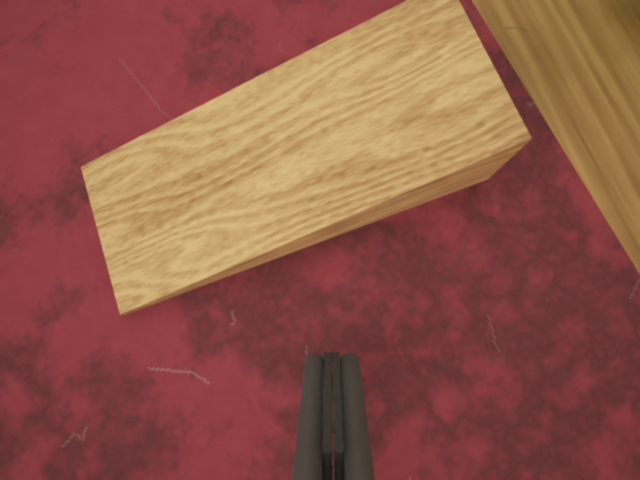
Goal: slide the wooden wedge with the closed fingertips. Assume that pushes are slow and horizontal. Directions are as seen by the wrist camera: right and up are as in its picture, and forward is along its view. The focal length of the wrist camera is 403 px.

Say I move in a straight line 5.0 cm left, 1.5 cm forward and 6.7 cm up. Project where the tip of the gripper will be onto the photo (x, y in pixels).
[167, 135]

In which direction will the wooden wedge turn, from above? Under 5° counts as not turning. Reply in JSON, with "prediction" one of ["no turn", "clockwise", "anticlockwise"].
{"prediction": "clockwise"}
